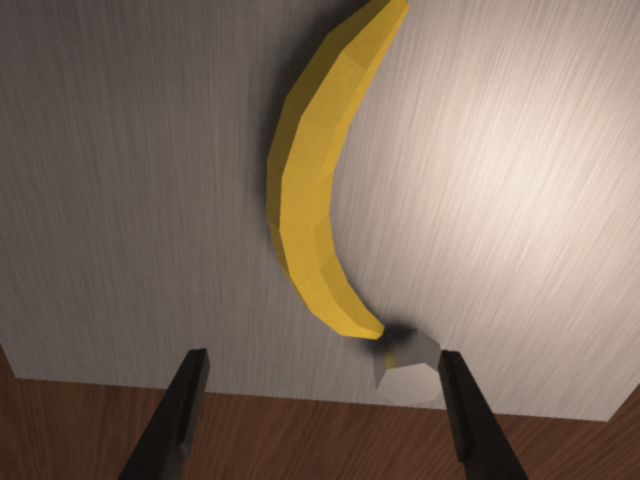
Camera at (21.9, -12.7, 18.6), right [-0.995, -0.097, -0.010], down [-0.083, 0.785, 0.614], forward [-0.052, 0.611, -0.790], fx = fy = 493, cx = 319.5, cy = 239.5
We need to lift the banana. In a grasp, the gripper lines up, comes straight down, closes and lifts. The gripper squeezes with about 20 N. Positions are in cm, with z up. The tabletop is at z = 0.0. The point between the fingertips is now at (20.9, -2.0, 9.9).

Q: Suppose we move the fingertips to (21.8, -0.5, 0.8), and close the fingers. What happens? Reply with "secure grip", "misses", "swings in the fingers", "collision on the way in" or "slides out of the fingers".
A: secure grip
